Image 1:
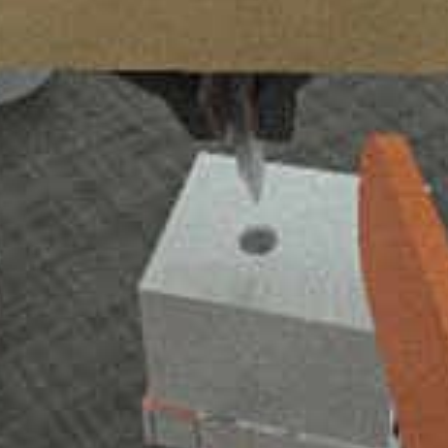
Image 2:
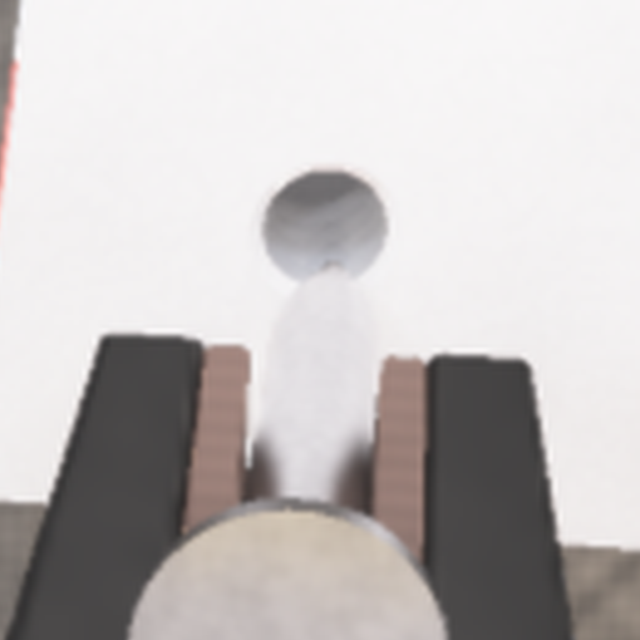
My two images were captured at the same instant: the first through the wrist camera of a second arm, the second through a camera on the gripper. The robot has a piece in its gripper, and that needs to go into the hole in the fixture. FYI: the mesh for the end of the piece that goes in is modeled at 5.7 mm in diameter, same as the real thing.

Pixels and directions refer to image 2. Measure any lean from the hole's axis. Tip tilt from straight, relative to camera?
4° away from the camera.

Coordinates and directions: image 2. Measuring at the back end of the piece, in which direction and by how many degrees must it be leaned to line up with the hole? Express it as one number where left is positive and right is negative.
-6°

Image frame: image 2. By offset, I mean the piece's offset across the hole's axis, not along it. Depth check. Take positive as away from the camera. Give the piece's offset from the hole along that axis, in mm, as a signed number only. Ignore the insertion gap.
-1.9
